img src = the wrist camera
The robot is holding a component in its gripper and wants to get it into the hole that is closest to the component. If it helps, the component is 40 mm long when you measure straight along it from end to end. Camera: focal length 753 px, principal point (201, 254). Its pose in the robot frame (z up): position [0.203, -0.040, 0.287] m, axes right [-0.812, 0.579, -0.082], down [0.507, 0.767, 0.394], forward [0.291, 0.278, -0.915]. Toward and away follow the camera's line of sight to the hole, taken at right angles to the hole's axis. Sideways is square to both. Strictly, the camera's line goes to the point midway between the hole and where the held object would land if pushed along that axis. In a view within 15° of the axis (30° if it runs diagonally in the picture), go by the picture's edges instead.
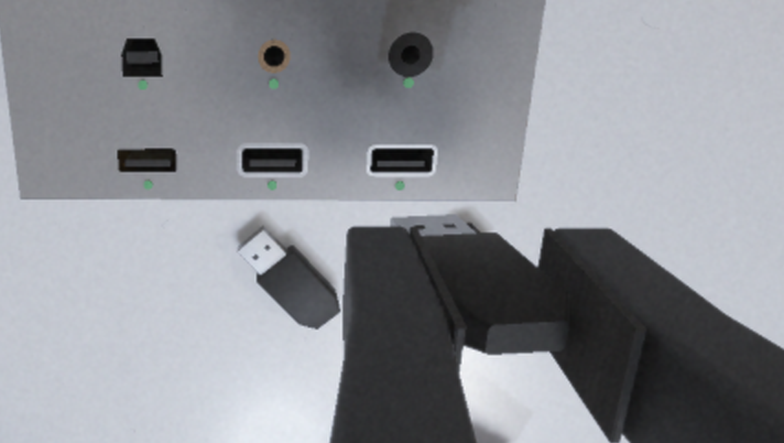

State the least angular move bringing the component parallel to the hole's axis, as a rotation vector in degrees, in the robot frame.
[5, 7, 0]

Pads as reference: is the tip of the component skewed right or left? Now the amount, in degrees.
left, 9 degrees

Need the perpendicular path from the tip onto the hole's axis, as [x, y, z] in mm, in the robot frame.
[-2.8, -4.2, 0.0]

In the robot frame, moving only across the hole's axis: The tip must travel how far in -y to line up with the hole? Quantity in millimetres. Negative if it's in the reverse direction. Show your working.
Move right ≈ 2.6 mm, along [-1.00, 0.06, 0.00]
Move away from the camera ≈ -4.4 mm, along [0.06, 1.00, 0.00]
y: 2.6 × 0.06 + -4.4 × 1.0 = -4.2 mm
Answer: 4.2

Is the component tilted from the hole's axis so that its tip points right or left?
left

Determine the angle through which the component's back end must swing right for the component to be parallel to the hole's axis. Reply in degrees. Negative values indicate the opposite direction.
-7

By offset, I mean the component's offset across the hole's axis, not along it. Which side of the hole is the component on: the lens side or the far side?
the far side

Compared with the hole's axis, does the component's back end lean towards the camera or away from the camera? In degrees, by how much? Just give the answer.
away, 5 degrees
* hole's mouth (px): (401, 160)
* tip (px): (422, 226)
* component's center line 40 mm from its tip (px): (526, 337)
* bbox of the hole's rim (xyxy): [369, 148, 434, 172]
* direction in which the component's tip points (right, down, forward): [-0.07, -0.39, 0.92]
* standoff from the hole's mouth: 24.9 mm
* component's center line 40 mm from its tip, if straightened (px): (478, 336)
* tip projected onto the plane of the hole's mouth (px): (400, 184)
